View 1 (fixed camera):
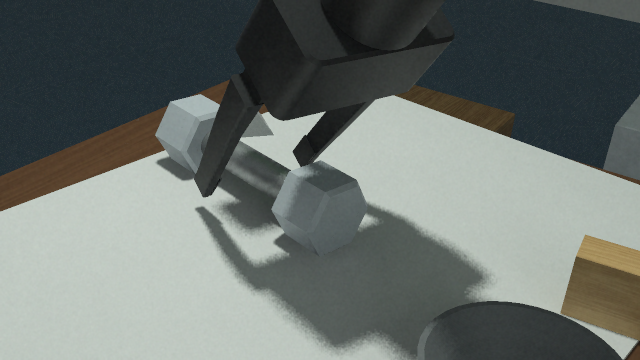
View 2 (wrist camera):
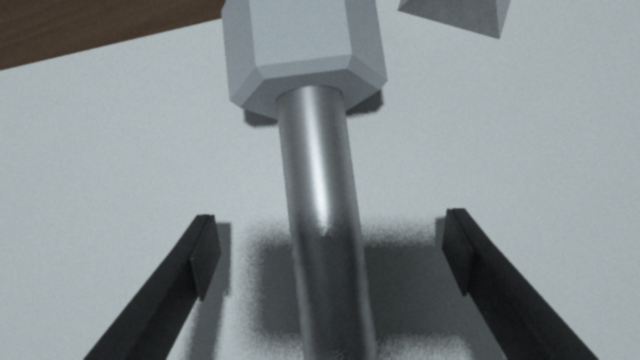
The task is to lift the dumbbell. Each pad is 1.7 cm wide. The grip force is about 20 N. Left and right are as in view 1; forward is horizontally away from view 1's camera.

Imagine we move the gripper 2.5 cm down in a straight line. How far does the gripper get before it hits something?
About 1.5 cm
